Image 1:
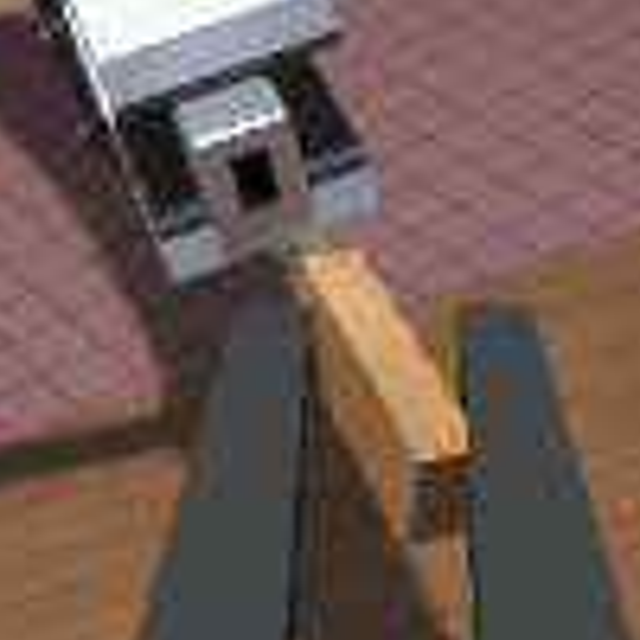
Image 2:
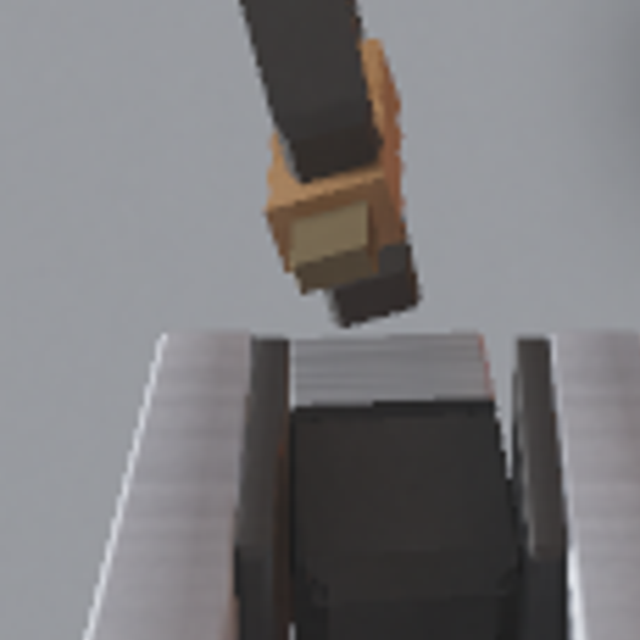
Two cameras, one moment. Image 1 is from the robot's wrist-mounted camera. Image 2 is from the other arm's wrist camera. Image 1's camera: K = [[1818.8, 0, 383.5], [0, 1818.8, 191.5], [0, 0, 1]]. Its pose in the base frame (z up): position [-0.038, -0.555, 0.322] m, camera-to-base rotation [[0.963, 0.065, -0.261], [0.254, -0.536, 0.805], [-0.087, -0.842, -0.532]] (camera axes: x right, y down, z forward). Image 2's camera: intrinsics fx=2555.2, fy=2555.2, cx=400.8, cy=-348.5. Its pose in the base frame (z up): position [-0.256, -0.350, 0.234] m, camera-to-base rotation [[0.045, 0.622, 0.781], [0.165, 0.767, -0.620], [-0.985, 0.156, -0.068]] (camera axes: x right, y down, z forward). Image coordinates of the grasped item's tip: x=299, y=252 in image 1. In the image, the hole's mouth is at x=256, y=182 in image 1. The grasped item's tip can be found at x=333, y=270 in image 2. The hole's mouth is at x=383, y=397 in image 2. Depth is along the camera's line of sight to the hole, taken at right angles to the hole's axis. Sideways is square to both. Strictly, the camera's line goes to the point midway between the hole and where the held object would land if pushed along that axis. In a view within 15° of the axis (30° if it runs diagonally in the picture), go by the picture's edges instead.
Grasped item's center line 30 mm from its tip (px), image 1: x=432, y=478
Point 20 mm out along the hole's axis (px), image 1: x=317, y=299
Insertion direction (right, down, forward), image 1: [-0.32, -0.51, 0.80]
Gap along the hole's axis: 16.0 mm
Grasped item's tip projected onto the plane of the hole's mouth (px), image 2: x=346, y=401
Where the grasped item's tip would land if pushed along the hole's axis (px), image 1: x=251, y=162
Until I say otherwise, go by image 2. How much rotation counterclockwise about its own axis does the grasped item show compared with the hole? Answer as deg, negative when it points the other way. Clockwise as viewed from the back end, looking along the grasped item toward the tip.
-17.2
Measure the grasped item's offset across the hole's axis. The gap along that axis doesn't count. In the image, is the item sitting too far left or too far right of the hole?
Left
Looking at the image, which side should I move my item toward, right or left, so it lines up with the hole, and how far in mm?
Right, 2.4 mm
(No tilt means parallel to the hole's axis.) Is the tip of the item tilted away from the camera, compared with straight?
No
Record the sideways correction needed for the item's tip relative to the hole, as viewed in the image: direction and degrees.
Right, 3.5°
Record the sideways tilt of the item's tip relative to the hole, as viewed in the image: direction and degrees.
Left, 3.5°
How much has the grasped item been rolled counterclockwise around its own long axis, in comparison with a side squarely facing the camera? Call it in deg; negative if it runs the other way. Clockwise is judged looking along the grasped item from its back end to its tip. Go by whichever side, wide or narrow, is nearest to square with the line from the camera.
-19.2
